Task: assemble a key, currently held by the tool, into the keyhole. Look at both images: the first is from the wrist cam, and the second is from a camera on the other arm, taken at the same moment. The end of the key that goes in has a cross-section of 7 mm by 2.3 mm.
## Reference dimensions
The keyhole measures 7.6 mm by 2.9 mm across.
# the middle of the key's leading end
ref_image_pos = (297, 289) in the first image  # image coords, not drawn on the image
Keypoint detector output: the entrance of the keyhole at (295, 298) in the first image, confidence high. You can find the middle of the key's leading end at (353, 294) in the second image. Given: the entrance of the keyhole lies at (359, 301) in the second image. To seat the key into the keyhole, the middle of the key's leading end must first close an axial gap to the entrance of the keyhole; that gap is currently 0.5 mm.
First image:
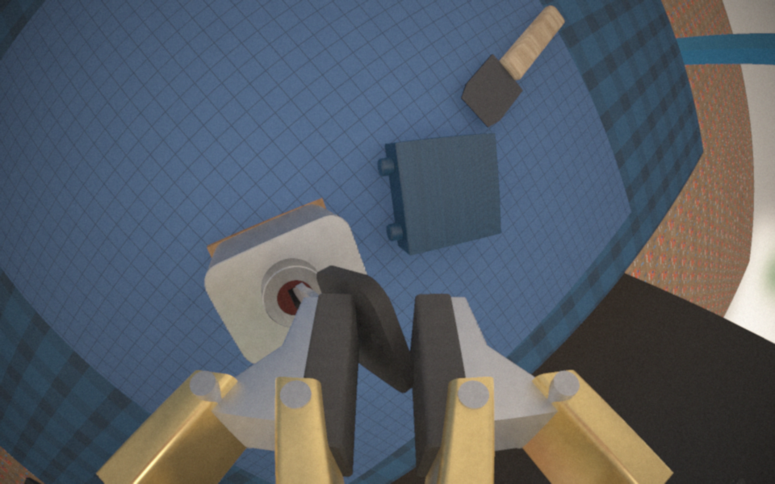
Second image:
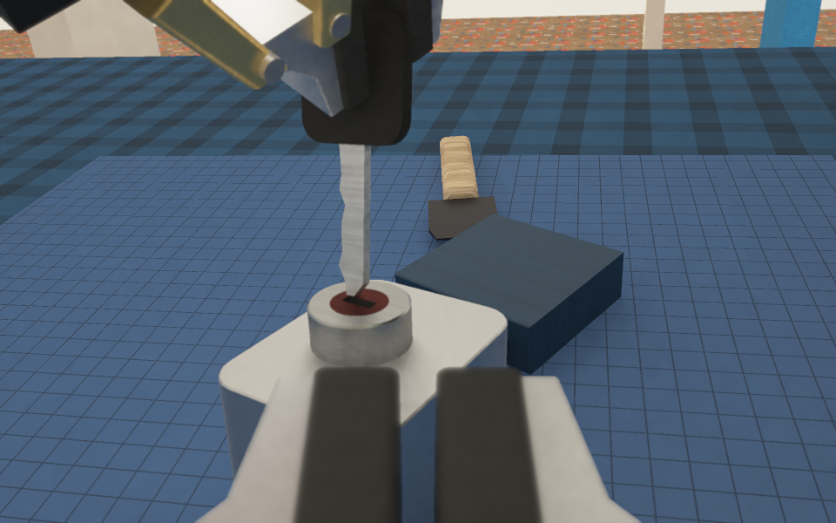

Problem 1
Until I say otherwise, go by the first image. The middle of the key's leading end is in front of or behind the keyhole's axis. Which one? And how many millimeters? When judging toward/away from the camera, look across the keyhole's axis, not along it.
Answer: in front, 3 mm
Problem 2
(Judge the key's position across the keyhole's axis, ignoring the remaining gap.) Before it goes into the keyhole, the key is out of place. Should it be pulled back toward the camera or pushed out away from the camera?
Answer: Pushed out
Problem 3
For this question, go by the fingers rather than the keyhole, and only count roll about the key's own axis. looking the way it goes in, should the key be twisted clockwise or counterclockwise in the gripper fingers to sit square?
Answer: clockwise
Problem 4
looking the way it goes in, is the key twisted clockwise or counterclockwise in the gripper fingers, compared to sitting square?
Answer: counterclockwise
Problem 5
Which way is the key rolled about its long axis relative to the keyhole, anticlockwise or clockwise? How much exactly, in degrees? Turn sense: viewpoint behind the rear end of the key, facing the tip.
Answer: clockwise, 0.7°
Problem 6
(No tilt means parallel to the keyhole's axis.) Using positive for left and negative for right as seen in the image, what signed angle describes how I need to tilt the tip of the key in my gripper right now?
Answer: -12.1°
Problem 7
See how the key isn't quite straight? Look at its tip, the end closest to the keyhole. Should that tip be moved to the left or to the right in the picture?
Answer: Right
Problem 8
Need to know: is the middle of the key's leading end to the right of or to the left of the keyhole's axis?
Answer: right
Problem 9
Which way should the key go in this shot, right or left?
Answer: It should go left.
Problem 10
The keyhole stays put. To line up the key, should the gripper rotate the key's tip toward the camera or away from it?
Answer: Rotate the tip 5.4° toward the camera.
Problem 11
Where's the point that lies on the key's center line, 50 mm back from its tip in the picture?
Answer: (373, 332)
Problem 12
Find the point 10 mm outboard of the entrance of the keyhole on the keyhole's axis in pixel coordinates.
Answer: (300, 309)
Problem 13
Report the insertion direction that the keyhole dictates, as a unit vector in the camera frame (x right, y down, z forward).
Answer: [-0.39, -0.23, 0.89]
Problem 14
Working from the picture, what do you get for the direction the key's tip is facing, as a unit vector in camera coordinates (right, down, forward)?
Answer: [-0.54, -0.07, 0.84]
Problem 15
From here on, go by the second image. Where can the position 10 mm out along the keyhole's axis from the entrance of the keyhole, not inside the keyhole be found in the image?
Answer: (356, 260)
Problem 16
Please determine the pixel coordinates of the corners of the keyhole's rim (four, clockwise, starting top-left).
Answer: (341, 300), (349, 295), (377, 303), (369, 308)
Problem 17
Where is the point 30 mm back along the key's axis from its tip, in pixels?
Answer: (354, 157)
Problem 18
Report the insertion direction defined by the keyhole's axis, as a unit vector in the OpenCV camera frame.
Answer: [0.02, 0.91, 0.41]
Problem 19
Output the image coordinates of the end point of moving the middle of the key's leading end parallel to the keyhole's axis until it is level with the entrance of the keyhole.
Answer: (353, 296)
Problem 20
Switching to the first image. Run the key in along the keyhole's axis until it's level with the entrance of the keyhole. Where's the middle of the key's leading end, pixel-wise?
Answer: (296, 289)
